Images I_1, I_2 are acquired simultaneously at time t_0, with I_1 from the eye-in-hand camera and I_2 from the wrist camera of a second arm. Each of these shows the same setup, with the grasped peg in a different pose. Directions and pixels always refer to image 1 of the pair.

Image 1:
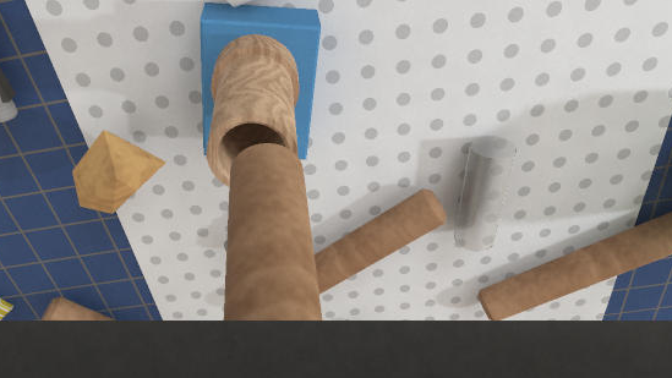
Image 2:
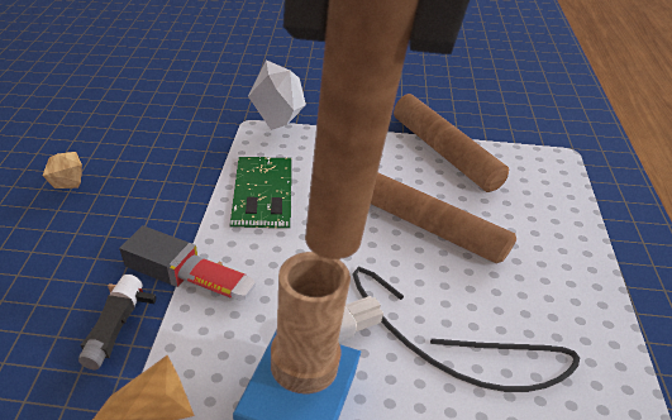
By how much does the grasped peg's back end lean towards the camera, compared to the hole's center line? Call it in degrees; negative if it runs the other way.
-3
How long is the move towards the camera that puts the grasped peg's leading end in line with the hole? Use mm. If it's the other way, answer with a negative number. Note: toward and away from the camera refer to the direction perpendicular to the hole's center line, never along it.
-3
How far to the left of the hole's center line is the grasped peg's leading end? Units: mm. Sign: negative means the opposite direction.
-3
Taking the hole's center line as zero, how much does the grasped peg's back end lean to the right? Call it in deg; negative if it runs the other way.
2
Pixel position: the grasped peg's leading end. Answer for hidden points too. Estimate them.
(266, 168)
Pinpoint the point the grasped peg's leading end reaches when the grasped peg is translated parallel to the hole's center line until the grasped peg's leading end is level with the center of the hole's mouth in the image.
(266, 144)
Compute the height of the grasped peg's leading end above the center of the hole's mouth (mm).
11 mm

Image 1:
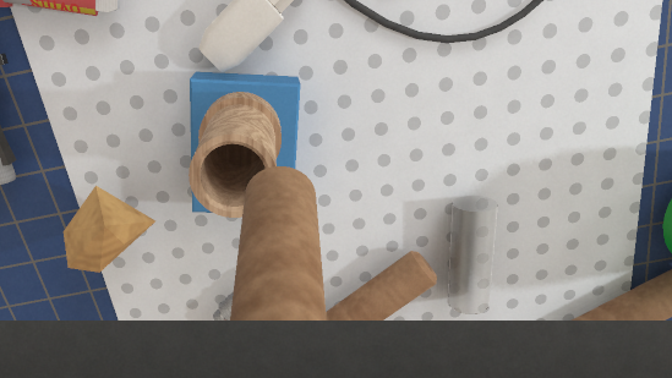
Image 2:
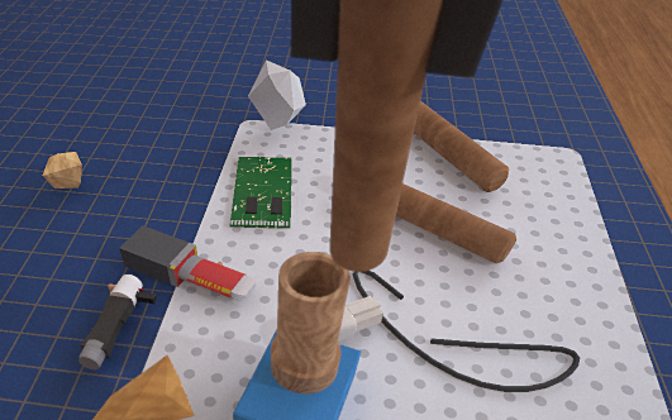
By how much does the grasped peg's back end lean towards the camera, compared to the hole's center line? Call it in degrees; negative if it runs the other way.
-11
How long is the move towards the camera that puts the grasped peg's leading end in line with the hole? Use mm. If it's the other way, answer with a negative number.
-1
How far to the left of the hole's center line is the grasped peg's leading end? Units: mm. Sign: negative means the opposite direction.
-12
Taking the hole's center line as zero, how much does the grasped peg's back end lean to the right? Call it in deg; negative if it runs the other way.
-1
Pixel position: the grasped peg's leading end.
(280, 192)
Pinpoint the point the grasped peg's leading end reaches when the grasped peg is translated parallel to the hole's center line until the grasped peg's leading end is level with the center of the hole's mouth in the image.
(279, 175)
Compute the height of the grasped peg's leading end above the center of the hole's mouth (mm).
12 mm

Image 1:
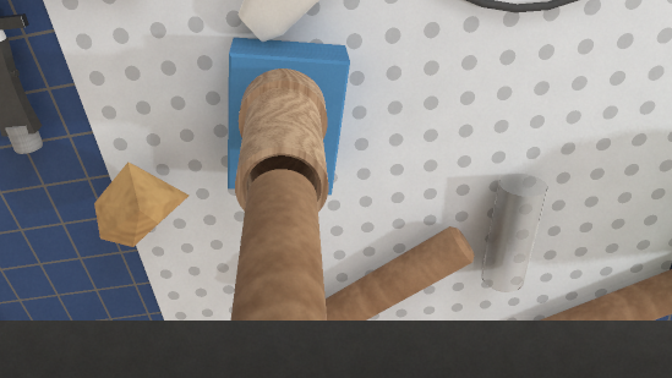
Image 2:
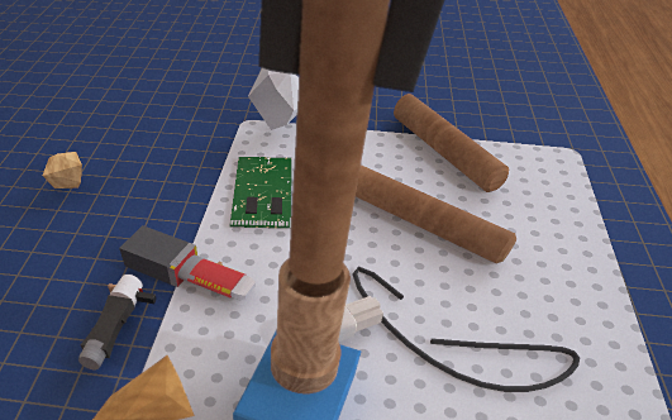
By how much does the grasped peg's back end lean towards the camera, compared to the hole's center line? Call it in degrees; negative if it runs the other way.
0
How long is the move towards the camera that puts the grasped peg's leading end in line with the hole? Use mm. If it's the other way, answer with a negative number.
0
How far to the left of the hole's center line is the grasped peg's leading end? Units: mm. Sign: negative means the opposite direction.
0
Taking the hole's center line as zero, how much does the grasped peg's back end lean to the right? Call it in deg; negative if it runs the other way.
0
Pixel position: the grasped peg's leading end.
(281, 195)
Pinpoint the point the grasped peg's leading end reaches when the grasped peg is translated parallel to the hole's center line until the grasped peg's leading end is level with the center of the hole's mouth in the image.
(281, 190)
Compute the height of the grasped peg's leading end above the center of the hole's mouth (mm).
3 mm
